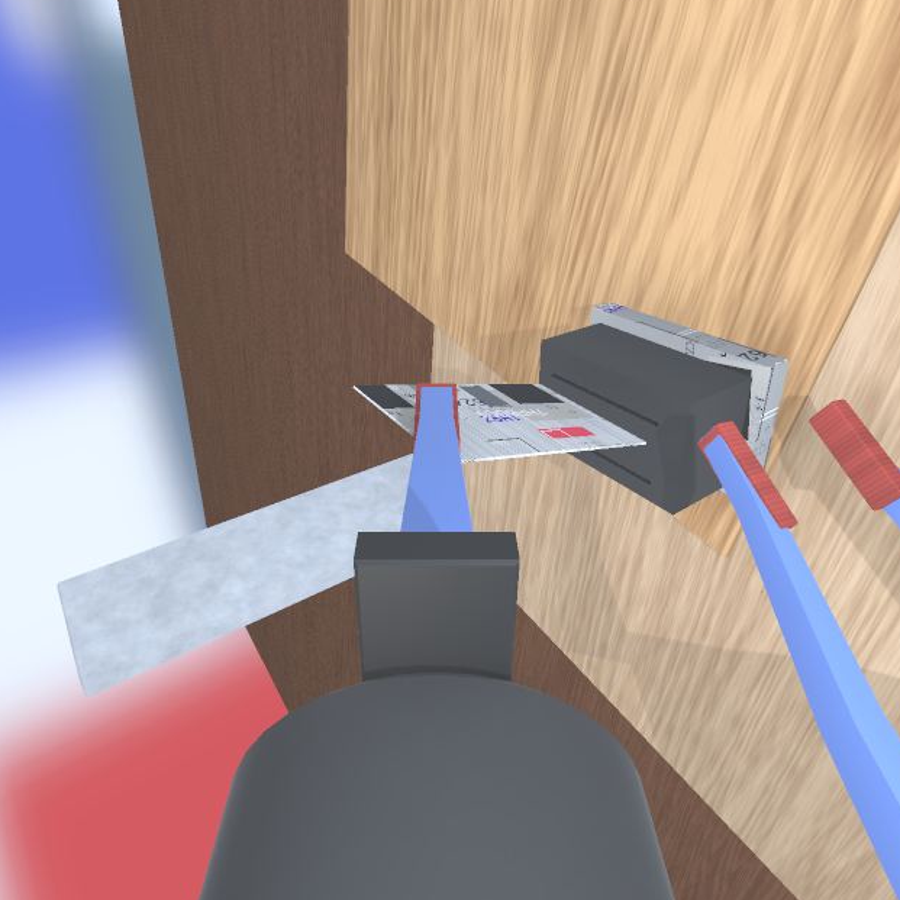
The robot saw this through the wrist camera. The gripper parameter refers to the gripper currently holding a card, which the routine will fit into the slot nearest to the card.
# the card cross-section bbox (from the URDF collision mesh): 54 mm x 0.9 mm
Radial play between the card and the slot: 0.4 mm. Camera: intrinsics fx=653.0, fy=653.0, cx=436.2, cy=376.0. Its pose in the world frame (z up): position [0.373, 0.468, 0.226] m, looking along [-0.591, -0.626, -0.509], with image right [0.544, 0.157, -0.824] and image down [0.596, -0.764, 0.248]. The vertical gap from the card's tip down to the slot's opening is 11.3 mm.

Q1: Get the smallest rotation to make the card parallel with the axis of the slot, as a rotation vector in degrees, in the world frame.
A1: [14, 5, 0]

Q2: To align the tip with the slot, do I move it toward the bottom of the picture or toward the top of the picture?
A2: up

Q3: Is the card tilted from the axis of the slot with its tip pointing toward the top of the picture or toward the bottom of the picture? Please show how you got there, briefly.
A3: Tip at (588, 411)
50 mm back along its center line: (487, 416)
If it were straight, that would be at (483, 452)
The difference has a component of 32.1 px toward the top of the picture
At about 3.04 px/mm, that's 32.1 / 3.04 = 10.6 mm
Its back end leans asin(10.6 / 50) = 12° that way, so its tip points toward the bottom of the picture
Answer: down

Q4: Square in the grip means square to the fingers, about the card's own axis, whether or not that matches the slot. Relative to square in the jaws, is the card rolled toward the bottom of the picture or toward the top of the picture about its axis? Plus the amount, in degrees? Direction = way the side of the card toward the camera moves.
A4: 0 degrees

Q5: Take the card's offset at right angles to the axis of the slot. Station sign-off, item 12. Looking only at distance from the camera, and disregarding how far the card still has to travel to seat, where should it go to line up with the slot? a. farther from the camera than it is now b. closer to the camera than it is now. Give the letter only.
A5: a

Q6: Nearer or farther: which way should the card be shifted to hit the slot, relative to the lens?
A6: Farther

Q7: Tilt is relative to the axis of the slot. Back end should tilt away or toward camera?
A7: away

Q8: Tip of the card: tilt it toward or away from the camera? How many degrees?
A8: Toward, 9°

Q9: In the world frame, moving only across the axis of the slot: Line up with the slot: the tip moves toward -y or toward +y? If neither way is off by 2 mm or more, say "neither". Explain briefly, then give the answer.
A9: Move toward the bottom of the picture ≈ -3.4 mm, along [0.82, -0.57, 0.00]
Move further from the camera ≈ 3.6 mm, along [-0.57, -0.82, 0.00]
y: -3.4 × -0.57 + 3.6 × -0.82 = -1.0 mm
Answer: neither

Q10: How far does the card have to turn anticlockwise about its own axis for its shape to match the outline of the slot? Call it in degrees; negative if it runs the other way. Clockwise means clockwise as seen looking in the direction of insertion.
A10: 2

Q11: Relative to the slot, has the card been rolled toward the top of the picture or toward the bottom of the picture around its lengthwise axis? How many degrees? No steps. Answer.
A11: down, 2 degrees

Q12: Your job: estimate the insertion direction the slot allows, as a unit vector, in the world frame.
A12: [0.00, 0.00, -1.00]

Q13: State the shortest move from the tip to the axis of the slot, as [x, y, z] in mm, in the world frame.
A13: [-4.8, -1.0, 0.0]

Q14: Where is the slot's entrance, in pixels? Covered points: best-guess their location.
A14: (600, 397)

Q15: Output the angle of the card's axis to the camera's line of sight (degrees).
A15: 40 degrees

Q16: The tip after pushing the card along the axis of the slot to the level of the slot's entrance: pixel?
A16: (609, 403)
